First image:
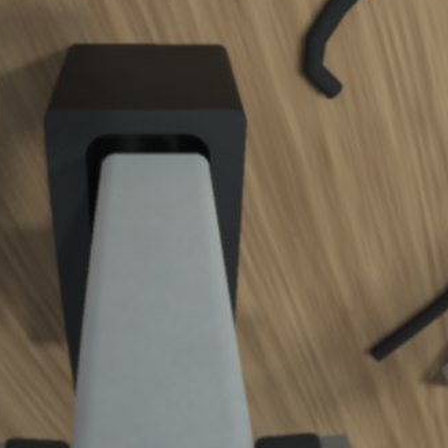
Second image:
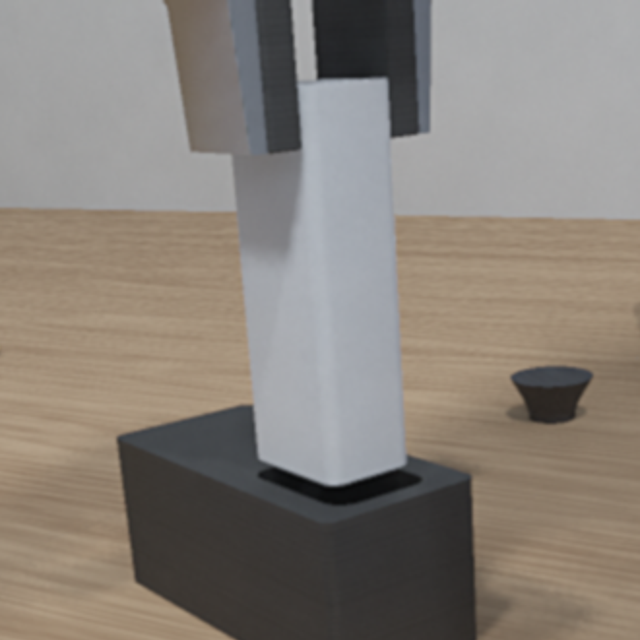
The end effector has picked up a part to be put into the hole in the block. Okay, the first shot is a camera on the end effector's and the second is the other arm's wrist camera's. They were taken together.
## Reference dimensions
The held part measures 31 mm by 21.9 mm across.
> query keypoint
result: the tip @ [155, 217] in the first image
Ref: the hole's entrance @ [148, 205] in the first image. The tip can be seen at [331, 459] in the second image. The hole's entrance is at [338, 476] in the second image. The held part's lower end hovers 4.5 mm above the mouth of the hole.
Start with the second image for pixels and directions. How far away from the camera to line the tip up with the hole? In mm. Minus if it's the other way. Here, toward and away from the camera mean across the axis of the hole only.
0.9
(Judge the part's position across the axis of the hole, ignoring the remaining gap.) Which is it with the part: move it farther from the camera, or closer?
Move it farther from the camera, 0.9 mm.
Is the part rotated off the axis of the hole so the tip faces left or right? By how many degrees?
0 degrees
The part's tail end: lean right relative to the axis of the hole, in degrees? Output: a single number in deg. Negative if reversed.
0
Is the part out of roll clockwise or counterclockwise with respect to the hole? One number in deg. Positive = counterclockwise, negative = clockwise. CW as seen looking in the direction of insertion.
0
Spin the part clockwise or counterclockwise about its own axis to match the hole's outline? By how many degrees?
0 degrees
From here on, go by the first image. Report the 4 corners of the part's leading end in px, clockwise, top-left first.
[100, 153], [209, 153], [205, 273], [108, 274]
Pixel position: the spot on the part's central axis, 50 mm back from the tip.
[160, 396]
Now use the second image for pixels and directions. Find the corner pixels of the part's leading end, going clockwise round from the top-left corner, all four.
[253, 456], [329, 435], [412, 462], [333, 486]
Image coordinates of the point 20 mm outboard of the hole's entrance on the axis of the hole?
[332, 391]
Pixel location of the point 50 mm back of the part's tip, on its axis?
[315, 236]
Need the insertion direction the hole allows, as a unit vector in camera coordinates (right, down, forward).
[0.06, 0.93, 0.35]
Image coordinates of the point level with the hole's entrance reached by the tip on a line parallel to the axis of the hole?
[332, 478]
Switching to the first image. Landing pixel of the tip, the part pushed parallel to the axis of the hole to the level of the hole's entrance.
[155, 206]
